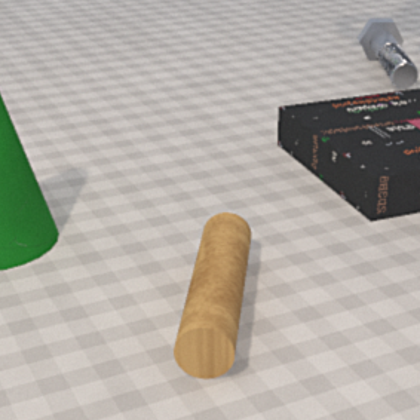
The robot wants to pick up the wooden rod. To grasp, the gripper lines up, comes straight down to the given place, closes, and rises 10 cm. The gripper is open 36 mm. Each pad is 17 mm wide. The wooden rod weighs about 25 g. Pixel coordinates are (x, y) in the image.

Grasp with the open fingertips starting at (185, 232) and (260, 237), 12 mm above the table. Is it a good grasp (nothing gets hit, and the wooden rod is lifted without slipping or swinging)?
Yes
